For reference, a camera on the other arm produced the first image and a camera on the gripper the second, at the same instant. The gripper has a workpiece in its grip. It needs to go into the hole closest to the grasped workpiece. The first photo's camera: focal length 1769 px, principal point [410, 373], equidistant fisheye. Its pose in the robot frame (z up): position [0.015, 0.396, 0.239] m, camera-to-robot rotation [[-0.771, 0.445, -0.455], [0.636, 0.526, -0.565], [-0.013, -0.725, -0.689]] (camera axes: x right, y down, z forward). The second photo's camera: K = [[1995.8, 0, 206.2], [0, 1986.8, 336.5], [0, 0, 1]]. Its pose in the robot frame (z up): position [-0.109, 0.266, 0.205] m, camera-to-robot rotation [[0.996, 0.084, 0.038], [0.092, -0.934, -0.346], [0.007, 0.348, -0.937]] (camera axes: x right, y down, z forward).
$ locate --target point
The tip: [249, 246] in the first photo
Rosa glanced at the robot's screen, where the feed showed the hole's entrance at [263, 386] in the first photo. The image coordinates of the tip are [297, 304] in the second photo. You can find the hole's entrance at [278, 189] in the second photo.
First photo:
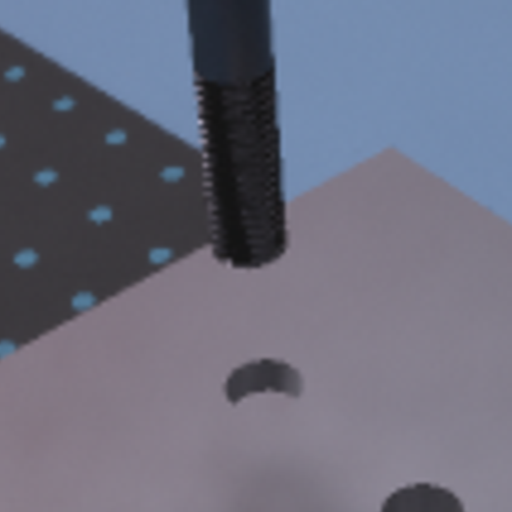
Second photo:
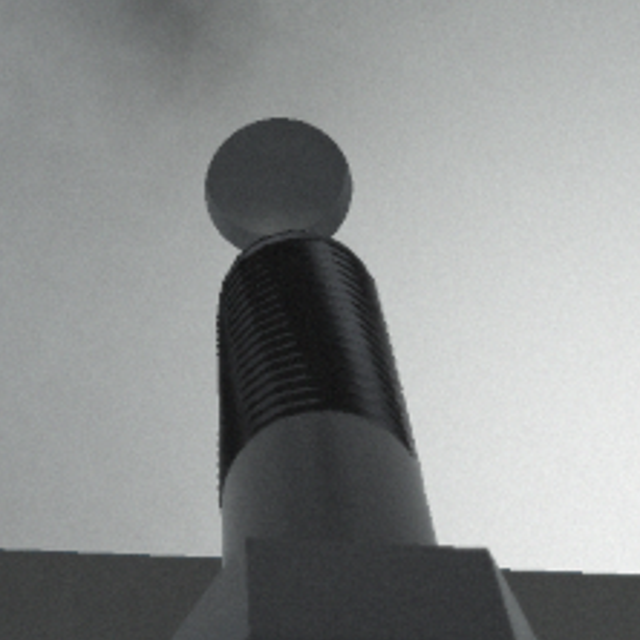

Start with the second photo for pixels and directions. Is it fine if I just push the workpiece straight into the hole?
Yes. It's lined up and straight, so push it straight in.

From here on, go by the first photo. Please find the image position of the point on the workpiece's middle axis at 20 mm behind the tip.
[240, 141]

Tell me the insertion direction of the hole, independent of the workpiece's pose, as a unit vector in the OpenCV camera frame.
[0.01, 0.72, 0.69]

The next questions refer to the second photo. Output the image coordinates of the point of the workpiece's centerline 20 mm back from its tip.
[311, 409]

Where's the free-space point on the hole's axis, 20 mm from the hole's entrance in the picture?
[288, 261]

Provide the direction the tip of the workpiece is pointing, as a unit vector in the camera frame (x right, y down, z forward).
[0.00, -0.35, 0.94]

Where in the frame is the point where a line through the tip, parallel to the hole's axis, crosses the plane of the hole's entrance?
[280, 190]

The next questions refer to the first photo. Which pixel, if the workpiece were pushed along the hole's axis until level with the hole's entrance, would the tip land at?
[262, 386]

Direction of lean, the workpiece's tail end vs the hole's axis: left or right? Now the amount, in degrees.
0 deg
